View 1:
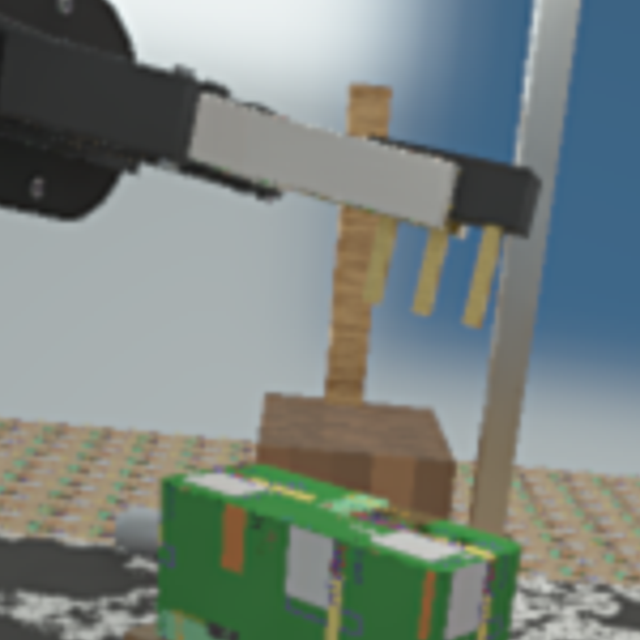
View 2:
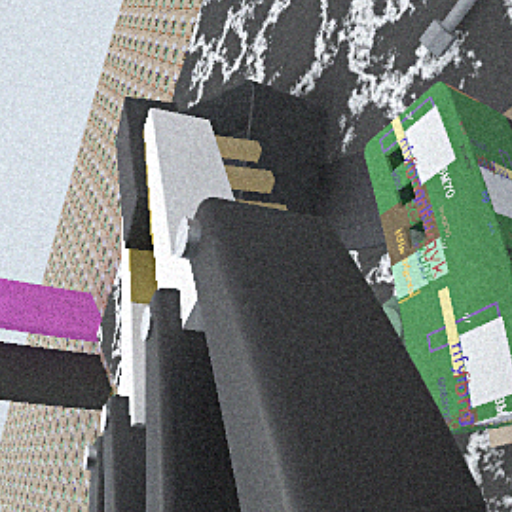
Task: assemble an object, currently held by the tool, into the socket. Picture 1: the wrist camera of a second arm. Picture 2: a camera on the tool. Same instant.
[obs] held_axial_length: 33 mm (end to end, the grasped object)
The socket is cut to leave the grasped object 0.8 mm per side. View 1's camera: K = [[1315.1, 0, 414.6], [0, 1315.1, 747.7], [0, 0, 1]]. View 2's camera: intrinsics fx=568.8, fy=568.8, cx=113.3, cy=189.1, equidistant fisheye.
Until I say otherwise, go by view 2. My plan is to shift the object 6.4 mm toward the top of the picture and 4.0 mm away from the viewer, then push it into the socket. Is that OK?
Not yet. Tilt the object's rear end 7 degrees toward the top of the picture and 9 degrees toward the viewer, pivoting on its leading end. Turn it 20 degrees clockwise, as seen from its rear end. Then make that move, and push it straight in.
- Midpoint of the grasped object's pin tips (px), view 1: (421, 314)
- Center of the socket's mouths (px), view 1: (421, 527)
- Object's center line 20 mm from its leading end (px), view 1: (442, 221)
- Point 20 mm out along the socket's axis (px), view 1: (431, 443)
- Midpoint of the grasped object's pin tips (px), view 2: (270, 181)
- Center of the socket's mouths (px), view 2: (405, 193)
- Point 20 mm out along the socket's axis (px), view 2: (354, 177)
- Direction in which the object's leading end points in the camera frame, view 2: [0.99, 0.10, 0.13]
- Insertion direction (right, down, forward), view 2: [0.93, 0.20, 0.30]
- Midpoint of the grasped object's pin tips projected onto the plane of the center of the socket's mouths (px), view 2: (409, 219)
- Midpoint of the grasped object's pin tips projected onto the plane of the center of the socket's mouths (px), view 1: (399, 519)
